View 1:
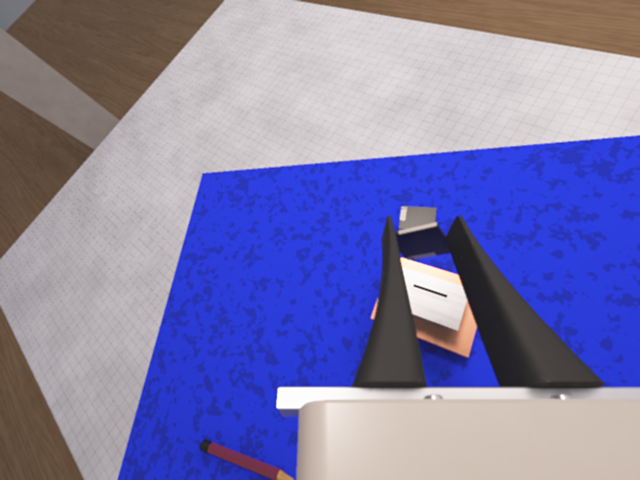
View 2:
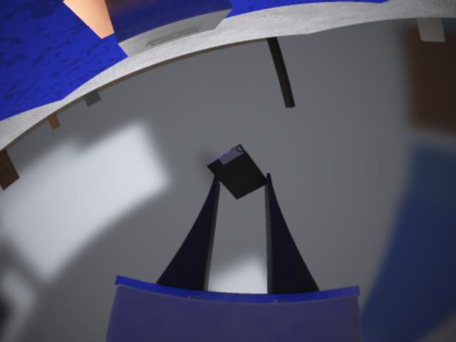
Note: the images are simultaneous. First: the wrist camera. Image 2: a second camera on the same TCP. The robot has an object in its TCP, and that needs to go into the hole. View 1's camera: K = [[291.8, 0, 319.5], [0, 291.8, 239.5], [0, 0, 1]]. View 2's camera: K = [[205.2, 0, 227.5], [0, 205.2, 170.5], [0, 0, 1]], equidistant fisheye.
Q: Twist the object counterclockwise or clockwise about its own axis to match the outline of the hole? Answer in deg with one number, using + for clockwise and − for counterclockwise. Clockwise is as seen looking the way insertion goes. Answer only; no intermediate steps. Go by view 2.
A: 23
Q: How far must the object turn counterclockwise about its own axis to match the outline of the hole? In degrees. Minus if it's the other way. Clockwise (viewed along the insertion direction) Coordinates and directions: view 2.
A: -23
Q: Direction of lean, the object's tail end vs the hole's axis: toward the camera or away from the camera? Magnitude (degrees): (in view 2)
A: away, 2 degrees
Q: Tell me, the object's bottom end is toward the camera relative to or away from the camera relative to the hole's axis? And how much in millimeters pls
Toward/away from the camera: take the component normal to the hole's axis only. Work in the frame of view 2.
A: away, 5.6 mm
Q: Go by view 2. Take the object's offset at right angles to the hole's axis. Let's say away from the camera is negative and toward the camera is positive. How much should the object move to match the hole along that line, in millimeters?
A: +5.6 mm
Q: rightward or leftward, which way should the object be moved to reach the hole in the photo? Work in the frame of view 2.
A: leftward
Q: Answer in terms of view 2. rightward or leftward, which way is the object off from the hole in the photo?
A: rightward
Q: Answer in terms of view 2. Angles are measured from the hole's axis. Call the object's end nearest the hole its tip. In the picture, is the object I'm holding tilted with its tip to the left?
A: Yes
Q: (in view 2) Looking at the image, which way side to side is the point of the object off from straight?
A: Left
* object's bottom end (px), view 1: (430, 255)
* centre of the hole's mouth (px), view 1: (429, 290)
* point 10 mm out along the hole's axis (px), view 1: (430, 288)
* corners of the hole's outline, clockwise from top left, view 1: (413, 283), (448, 294), (446, 298), (412, 286)
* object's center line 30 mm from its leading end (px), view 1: (411, 231)
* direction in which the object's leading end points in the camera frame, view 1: [0.57, 0.39, 0.72]
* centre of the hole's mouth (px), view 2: (174, 37)
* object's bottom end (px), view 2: (223, 154)
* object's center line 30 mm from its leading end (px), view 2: (250, 188)
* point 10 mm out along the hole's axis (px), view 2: (181, 54)
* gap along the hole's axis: 68.9 mm
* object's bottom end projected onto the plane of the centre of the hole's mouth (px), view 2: (181, 37)
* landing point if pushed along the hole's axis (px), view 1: (426, 282)
